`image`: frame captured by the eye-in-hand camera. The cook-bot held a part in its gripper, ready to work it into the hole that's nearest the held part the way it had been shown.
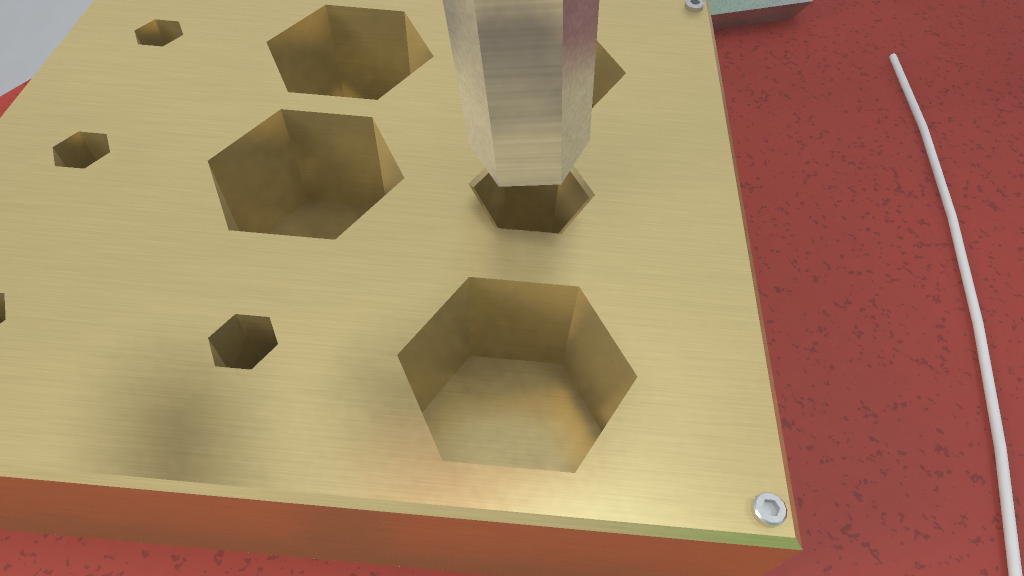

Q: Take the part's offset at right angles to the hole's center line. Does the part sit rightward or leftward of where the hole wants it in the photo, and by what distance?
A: Leftward, 2 mm
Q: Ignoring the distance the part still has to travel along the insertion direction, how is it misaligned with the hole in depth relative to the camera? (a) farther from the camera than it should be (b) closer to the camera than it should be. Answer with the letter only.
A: a
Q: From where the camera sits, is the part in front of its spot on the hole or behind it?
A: behind
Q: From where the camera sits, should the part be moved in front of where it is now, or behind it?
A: in front
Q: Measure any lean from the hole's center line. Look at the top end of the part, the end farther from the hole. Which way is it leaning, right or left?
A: Left
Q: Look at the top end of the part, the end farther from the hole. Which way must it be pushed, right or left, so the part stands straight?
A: Right
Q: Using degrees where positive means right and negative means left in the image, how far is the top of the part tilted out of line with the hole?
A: -5.3°
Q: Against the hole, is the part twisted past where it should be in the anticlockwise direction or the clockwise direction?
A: anticlockwise
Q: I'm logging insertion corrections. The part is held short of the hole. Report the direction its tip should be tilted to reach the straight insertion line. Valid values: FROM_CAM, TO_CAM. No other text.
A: TO_CAM
